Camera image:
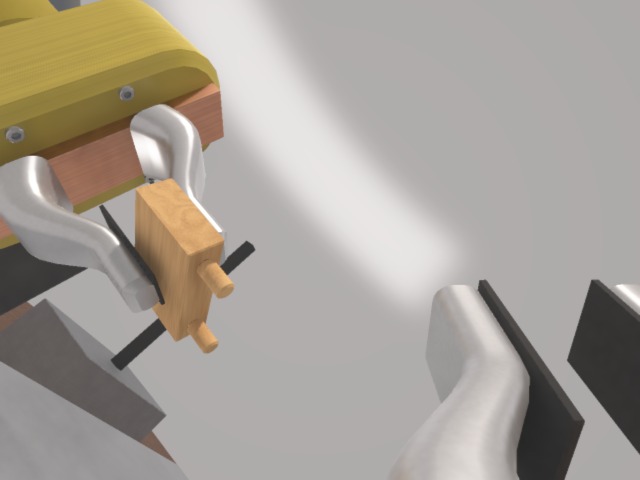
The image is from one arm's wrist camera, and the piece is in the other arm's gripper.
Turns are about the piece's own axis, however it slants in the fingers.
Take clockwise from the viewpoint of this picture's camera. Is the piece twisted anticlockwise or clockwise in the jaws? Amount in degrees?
Clockwise, 14 deg

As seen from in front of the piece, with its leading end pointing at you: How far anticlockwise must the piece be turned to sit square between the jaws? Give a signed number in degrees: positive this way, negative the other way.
+14

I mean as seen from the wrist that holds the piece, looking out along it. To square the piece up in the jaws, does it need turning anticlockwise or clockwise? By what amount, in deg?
Clockwise, 14 deg

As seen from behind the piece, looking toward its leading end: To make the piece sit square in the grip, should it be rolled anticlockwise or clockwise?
Clockwise
